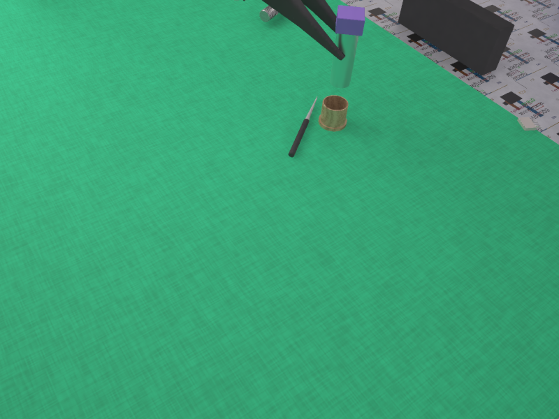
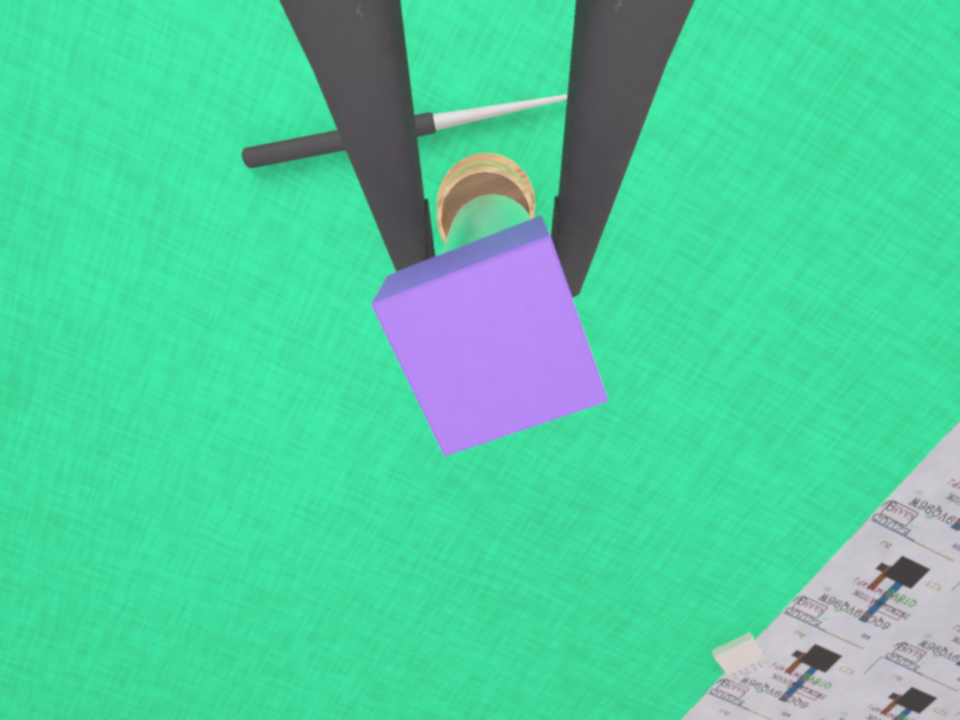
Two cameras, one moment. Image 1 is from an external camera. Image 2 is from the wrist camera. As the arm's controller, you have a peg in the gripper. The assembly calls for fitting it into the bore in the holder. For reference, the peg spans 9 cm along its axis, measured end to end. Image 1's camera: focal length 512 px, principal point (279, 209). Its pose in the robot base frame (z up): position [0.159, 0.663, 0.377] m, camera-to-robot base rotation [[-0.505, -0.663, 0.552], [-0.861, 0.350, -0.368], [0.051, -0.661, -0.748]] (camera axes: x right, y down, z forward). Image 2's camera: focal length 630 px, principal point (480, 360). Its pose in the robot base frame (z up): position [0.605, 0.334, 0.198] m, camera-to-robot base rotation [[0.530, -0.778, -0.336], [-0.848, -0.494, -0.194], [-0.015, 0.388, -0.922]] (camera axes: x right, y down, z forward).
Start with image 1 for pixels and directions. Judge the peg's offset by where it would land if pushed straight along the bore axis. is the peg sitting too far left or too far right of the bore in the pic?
too far right

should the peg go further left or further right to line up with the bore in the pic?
further left

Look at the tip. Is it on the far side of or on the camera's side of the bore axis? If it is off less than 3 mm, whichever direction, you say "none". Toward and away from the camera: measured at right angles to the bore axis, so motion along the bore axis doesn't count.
none

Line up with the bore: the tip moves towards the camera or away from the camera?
Towards

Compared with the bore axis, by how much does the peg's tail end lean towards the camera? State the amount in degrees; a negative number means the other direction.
0
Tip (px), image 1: (339, 82)
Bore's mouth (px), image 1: (335, 102)
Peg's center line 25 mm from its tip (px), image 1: (342, 64)
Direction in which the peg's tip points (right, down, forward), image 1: [-0.05, 0.66, 0.75]
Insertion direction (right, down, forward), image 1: [-0.05, 0.66, 0.75]
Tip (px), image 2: (492, 238)
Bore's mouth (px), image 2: (485, 218)
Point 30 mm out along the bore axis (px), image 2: (484, 236)
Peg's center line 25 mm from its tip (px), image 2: (492, 258)
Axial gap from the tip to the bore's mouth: 30.0 mm
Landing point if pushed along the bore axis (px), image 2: (491, 219)
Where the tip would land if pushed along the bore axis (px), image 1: (336, 102)
